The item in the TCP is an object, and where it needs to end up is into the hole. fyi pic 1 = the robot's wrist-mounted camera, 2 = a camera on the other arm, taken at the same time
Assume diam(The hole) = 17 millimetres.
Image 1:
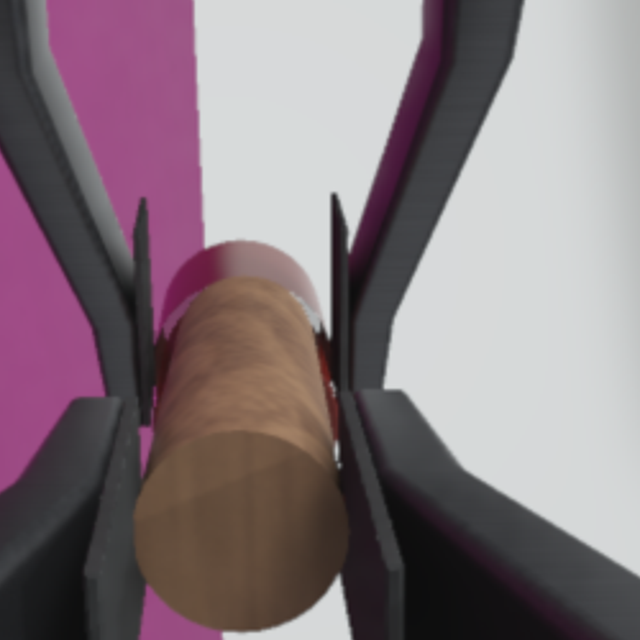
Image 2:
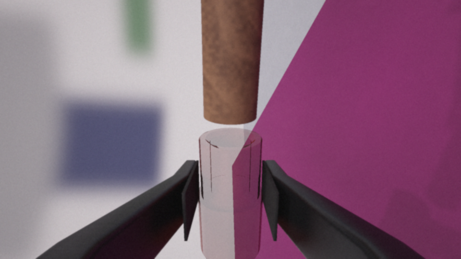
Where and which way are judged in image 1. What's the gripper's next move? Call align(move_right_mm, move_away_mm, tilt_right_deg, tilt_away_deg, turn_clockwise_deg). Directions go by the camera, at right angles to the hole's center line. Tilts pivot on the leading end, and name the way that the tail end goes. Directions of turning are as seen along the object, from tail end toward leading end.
align(-0.4, 16.5, 1, 2, 0)

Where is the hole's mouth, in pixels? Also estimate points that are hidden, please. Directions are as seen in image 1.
(245, 427)

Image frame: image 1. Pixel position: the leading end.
(245, 342)

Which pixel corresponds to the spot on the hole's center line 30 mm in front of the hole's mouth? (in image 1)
(250, 525)

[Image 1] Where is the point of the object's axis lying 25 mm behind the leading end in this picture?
(243, 405)

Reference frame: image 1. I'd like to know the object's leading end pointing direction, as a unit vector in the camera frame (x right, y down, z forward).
[0.02, -0.19, 0.98]

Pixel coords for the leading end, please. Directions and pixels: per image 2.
(230, 115)

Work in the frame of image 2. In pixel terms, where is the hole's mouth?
(230, 137)

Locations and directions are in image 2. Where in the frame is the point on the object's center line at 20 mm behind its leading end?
(231, 49)

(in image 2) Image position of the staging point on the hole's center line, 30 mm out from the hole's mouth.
(230, 60)

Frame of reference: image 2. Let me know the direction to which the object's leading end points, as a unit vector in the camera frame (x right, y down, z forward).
[-0.02, 0.93, 0.36]

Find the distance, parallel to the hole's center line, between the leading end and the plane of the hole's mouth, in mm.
13.6 mm

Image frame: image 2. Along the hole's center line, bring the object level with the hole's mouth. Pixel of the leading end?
(230, 154)

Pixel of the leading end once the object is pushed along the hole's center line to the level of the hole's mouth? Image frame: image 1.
(243, 311)

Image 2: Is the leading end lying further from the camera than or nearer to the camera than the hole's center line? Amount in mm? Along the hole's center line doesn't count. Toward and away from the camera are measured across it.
16.5 mm nearer
